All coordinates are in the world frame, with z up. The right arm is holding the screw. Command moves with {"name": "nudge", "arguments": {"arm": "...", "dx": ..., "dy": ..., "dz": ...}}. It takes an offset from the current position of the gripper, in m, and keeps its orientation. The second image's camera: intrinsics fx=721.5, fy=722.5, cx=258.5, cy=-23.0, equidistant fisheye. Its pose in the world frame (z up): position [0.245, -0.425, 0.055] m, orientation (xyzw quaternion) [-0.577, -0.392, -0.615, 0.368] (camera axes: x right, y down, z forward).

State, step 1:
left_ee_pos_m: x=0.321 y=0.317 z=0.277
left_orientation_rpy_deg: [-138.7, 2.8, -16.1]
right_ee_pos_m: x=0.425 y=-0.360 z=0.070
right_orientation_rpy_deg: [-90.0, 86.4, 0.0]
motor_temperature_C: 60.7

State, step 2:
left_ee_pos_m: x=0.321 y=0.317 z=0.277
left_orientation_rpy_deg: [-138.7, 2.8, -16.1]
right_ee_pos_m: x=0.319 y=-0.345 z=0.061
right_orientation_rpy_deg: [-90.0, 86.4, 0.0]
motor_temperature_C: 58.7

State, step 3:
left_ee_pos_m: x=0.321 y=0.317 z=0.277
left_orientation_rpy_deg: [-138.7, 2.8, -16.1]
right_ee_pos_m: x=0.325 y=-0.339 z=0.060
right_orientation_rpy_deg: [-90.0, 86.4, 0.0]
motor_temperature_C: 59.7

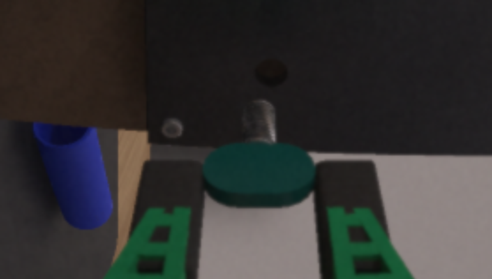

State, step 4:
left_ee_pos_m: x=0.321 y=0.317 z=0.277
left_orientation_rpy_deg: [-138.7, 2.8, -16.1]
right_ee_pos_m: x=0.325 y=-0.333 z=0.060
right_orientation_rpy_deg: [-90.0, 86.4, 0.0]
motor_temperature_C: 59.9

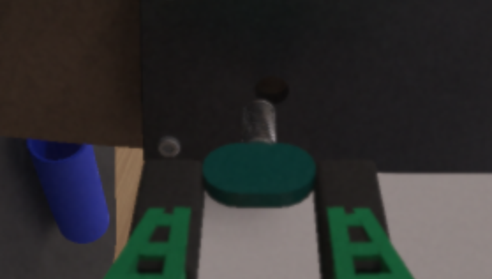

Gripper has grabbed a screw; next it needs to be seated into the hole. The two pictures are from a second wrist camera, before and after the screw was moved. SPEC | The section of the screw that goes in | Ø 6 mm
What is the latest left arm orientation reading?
[-138.7, 2.8, -16.1]
